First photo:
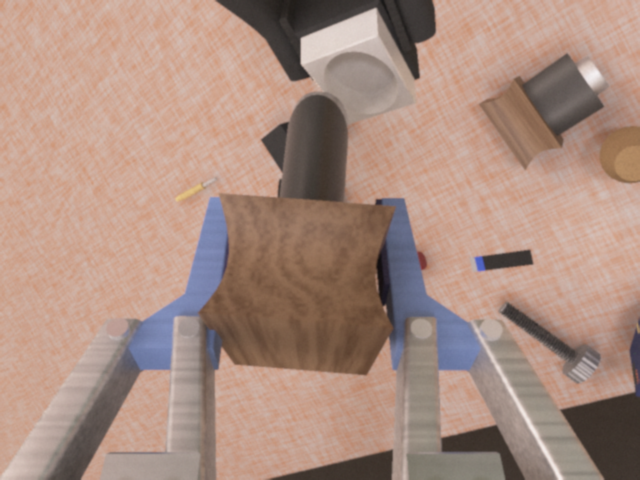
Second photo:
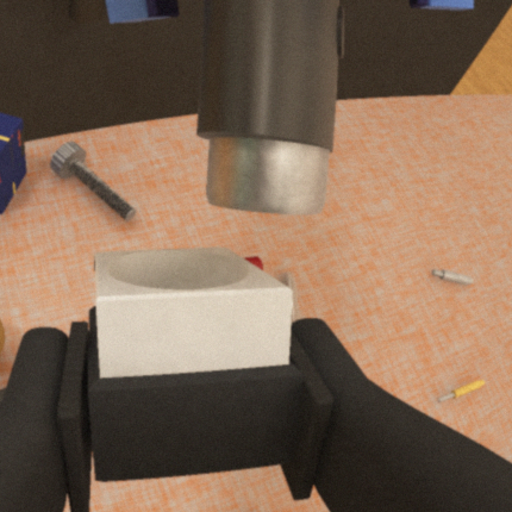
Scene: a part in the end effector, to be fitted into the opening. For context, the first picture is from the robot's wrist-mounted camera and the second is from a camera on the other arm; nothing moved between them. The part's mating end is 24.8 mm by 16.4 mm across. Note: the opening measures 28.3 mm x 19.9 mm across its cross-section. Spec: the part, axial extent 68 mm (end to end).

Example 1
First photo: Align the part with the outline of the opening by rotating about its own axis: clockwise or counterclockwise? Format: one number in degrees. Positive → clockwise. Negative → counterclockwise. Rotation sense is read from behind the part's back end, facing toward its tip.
-28.5
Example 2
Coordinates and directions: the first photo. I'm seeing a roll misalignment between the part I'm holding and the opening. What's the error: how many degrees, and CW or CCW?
28.5° CW
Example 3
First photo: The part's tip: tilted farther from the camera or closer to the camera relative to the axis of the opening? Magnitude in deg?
1.1° closer
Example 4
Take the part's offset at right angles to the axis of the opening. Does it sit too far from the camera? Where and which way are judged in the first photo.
Yes.
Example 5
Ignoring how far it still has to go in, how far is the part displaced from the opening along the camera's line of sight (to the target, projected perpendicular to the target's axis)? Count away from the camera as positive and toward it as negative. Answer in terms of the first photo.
+3.4 mm
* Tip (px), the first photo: (319, 117)
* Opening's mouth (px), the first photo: (361, 85)
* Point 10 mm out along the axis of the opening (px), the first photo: (362, 113)
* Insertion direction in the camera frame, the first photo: [0.00, -0.91, 0.42]
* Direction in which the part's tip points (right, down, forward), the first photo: [0.08, -0.91, 0.40]
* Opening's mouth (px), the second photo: (176, 266)
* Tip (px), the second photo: (266, 206)
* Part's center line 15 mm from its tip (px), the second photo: (273, 99)
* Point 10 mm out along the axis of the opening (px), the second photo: (175, 195)
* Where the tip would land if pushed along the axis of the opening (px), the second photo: (265, 265)
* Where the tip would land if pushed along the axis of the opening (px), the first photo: (319, 94)
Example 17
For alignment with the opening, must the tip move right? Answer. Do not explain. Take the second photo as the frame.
No
